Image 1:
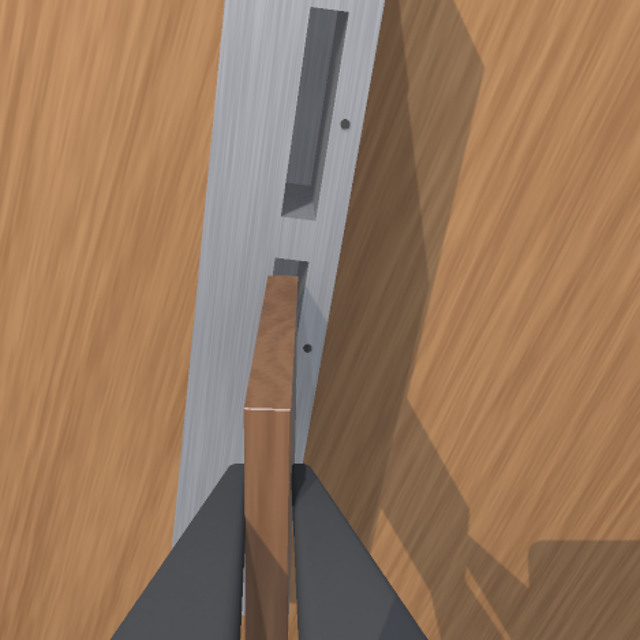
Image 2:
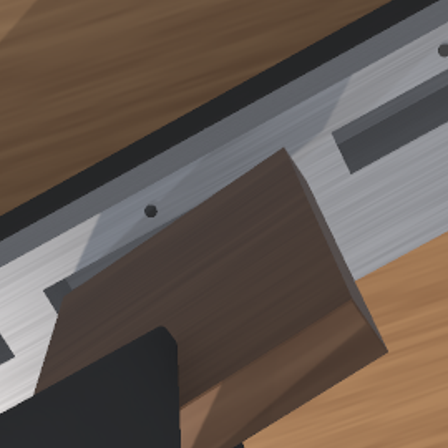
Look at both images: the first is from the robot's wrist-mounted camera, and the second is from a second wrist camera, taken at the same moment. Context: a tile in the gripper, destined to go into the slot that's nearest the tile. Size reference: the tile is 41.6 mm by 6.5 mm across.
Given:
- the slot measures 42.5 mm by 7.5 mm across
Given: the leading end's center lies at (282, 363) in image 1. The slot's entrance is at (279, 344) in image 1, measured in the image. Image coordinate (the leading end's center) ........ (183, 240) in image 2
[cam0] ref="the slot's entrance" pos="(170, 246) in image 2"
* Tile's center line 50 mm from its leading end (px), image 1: (270, 489)
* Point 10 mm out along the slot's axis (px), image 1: (279, 367)
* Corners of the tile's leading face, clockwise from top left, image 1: (268, 275), (298, 275), (295, 446), (267, 445)
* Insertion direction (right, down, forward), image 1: [0.01, -0.40, 0.91]
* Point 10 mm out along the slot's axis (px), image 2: (174, 260)
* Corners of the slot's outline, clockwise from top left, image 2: (42, 290), (277, 161), (298, 203), (66, 329)
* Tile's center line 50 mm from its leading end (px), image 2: (184, 384)
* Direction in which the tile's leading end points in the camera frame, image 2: [-0.05, -0.41, 0.91]
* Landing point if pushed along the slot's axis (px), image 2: (180, 234)
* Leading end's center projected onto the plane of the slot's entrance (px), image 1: (282, 354)

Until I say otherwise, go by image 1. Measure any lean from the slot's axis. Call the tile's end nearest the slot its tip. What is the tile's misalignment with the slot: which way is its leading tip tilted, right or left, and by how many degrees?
Right, 2 degrees

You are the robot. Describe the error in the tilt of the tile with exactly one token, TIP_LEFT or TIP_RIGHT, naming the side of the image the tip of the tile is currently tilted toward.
TIP_RIGHT

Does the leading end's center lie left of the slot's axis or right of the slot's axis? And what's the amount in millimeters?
Right, 1 mm

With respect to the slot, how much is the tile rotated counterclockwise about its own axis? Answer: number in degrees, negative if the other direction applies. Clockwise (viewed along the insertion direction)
7

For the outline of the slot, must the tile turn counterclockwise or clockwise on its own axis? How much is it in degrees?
Clockwise, 7 degrees

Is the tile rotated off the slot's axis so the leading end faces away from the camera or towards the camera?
Away

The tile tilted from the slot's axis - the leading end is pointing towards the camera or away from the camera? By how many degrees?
Away, 7 degrees

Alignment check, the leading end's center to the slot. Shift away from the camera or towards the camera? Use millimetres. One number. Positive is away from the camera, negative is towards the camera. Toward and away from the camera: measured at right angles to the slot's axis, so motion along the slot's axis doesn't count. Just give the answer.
-2

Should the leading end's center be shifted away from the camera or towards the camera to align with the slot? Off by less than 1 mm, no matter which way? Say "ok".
Towards

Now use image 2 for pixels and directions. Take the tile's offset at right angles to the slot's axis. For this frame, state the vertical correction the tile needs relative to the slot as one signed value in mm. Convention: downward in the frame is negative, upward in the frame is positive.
-2 mm

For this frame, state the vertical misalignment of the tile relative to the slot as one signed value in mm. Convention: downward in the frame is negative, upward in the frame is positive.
+2 mm
